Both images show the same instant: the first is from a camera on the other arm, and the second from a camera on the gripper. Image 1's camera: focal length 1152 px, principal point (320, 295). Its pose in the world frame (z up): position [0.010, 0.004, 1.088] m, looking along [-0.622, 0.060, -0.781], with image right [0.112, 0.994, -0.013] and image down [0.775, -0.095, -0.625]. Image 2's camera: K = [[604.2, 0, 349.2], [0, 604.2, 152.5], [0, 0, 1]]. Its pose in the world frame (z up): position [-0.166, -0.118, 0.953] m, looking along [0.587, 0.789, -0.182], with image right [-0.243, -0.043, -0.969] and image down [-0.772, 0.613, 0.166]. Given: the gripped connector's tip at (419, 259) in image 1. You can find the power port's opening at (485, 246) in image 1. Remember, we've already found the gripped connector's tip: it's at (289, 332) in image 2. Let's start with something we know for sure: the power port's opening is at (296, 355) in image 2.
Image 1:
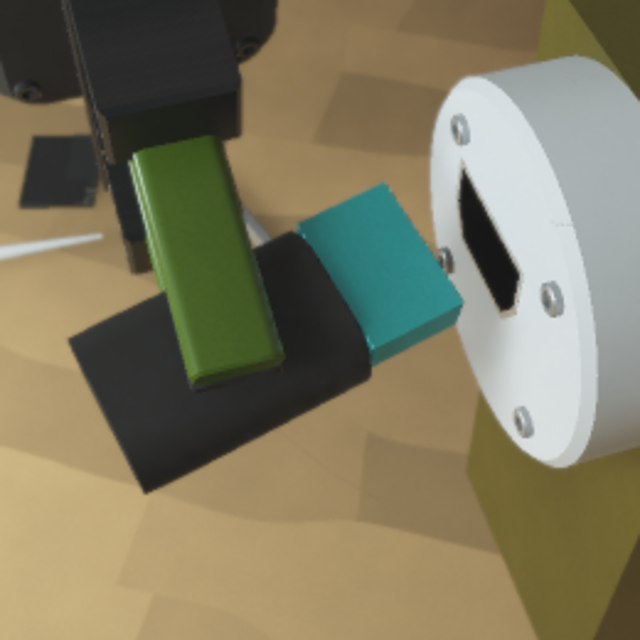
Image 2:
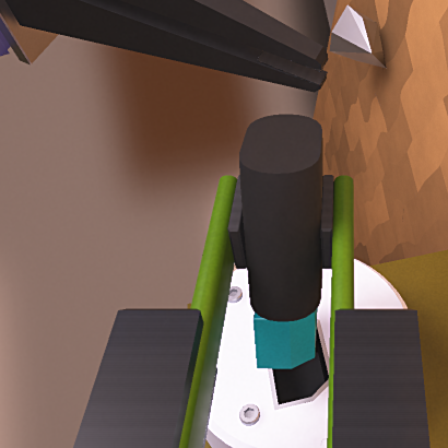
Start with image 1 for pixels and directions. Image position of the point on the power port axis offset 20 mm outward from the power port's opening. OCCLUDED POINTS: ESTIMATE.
(368, 274)

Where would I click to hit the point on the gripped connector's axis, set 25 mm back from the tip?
(282, 328)

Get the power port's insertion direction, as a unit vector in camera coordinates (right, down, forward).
[0.96, -0.23, 0.17]

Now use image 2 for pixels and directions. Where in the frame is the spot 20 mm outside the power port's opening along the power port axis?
(292, 313)

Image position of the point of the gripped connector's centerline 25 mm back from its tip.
(286, 254)

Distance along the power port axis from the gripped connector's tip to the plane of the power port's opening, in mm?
11.6 mm

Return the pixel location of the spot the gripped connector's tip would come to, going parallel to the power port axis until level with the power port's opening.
(292, 355)

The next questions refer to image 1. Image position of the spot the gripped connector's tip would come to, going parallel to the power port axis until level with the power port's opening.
(487, 243)

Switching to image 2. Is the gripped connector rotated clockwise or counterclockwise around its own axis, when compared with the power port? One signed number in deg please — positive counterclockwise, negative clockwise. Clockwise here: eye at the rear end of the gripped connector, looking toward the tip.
-14

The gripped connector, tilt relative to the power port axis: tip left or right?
left

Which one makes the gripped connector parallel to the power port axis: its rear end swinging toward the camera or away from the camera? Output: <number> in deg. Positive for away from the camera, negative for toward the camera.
-13

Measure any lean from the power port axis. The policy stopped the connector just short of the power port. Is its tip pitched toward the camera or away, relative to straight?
Its tip is pitched toward the camera.
